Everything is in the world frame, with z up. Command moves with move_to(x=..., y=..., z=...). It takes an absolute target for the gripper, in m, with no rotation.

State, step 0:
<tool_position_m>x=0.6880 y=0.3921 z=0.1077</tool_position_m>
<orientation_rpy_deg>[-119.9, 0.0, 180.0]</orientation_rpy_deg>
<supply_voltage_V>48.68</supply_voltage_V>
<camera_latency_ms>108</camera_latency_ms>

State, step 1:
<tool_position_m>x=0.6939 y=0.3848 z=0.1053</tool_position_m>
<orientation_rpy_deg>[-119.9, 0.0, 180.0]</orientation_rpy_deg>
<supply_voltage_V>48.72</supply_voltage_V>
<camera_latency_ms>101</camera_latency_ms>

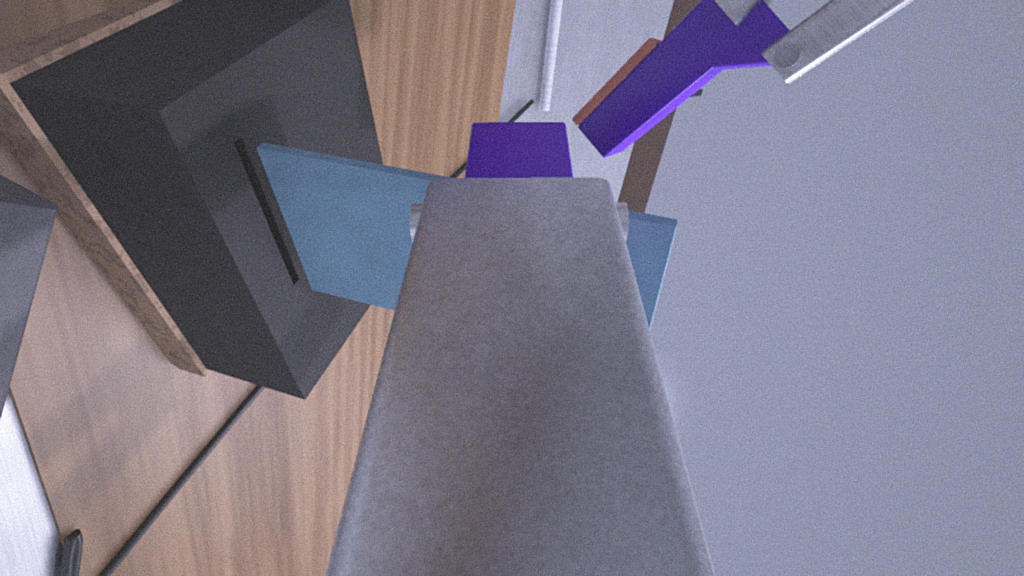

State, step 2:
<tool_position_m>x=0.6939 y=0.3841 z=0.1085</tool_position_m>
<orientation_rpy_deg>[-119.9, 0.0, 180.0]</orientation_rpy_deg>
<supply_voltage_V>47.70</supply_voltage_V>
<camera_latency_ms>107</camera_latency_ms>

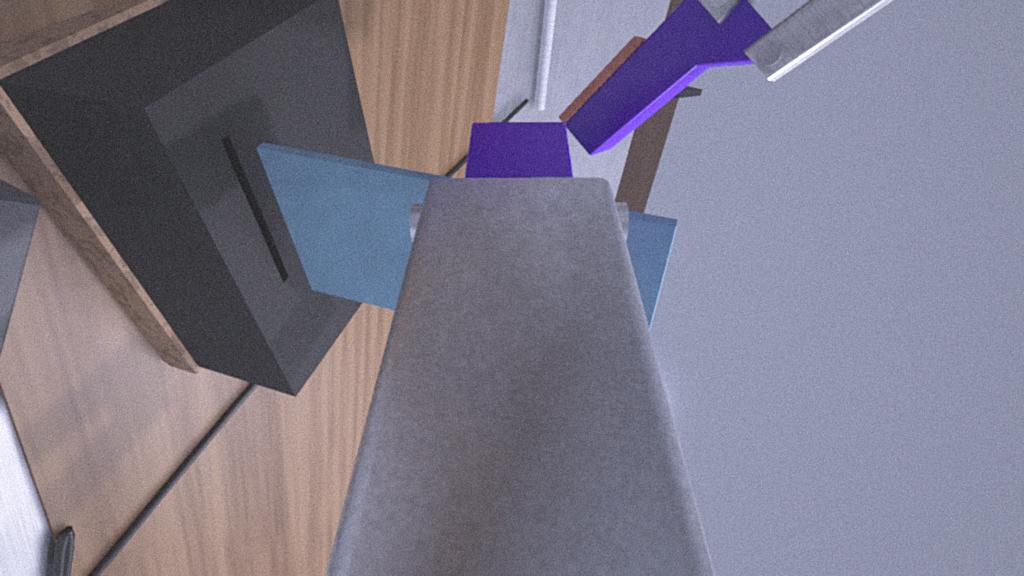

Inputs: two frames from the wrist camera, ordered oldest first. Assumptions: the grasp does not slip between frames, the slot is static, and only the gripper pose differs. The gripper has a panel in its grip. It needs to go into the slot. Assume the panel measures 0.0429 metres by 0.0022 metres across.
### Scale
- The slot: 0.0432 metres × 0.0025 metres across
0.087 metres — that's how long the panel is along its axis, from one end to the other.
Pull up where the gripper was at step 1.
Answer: x=0.6939 y=0.3848 z=0.1053
